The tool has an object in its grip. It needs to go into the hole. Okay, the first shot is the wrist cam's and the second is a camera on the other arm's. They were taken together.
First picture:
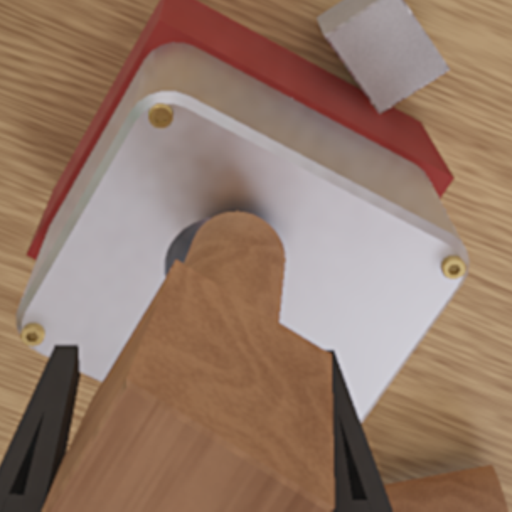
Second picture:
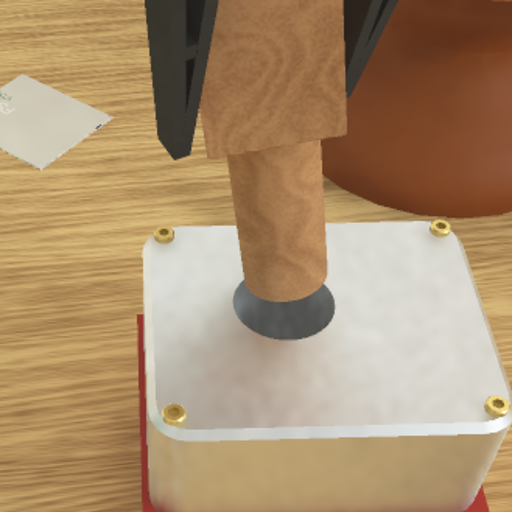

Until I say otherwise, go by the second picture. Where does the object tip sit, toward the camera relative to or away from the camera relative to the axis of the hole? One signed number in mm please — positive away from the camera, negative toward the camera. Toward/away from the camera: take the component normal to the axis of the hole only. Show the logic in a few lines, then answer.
The second picture: tip at [285, 273], hole at [283, 302]
The first picture: tip at [237, 258], hole at [221, 268]
Let g be the gap along the axis, d the offset away from the second picture's camera, and s the offset to the right in the second picture
s ≈ -0.6 mm
In the second picture it looks 6.8 mm out along the axis: 0.72 g + 0.7 d = 6.8
In the first picture it looks -1.9 mm out along the axis: 0.54 g - 0.63 d + 0.56 s = -1.9
Solving: g = 3.8 mm, d = 5.8 mm
Final answer: 5.8
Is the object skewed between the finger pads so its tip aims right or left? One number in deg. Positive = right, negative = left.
7
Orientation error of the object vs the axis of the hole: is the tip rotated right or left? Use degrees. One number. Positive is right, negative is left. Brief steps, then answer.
Tip at [285, 273]
50 mm back along its center line: [266, 76]
If it were straight, that would be at [314, 80]
The difference has a component of 48.2 px left
At about 5.16 px/mm, that's 48.2 / 5.16 = 9.3 mm
Its back end leans asin(9.3 / 50) = 11° that way, so its tip points right
Final answer: 11
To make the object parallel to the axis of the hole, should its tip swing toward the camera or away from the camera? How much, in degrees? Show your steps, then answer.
If it were straight, the object would be seen about 48° from end-on
It's seen about 50° from end-on
Its back end leans 50 - 48 = 2° away from the camera, so its tip points toward the camera
Final answer: away, 2°
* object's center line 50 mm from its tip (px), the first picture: [202, 404]
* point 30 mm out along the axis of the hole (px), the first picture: [221, 366]
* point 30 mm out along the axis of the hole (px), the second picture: [299, 199]
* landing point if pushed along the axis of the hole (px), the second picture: [283, 285]
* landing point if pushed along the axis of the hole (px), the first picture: [237, 247]
